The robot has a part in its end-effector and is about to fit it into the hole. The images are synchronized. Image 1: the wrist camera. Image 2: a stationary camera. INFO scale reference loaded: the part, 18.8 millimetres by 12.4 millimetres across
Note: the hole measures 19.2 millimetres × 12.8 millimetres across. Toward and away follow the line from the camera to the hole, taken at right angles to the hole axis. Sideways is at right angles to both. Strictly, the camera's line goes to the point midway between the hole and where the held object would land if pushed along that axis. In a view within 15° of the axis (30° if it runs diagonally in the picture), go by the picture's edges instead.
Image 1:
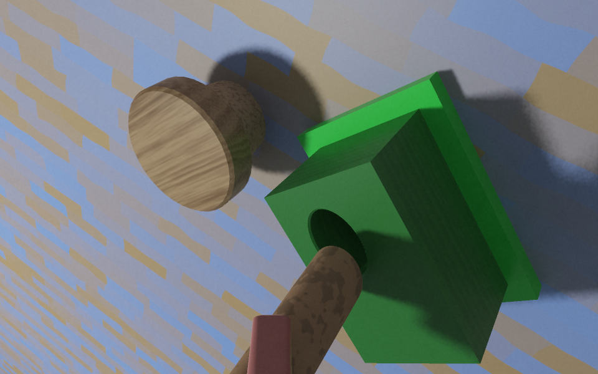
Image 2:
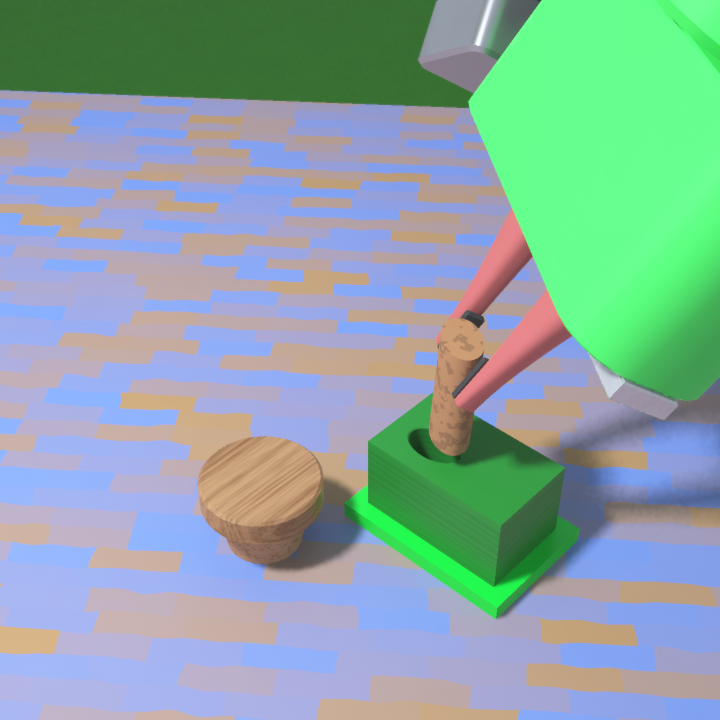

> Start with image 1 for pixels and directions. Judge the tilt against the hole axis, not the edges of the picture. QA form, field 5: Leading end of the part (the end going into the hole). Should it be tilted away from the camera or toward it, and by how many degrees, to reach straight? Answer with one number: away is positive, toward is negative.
2°
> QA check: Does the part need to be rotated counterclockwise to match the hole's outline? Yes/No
Yes
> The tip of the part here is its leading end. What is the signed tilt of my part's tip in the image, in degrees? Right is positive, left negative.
-3°
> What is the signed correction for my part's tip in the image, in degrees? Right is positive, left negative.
3°
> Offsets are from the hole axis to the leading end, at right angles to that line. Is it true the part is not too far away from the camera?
No
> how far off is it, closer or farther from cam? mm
farther, 1.3 mm
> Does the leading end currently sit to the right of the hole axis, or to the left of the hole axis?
right
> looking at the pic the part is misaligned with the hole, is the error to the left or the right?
to the right
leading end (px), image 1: (336, 276)
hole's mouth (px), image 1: (337, 244)
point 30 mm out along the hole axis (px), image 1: (264, 334)
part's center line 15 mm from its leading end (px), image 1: (305, 325)
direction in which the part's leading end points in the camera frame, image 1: [0.48, -0.54, 0.69]
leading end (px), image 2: (449, 433)
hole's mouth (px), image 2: (435, 444)
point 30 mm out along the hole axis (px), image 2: (439, 372)
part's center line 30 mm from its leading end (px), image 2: (459, 362)
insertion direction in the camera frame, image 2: [0.00, 0.77, 0.64]
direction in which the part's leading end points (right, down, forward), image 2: [-0.05, 0.74, 0.67]
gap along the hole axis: 6.6 mm
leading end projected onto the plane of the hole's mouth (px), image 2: (448, 449)
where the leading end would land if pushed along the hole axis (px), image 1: (349, 259)
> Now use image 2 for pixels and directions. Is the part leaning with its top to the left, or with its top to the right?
Top to the right
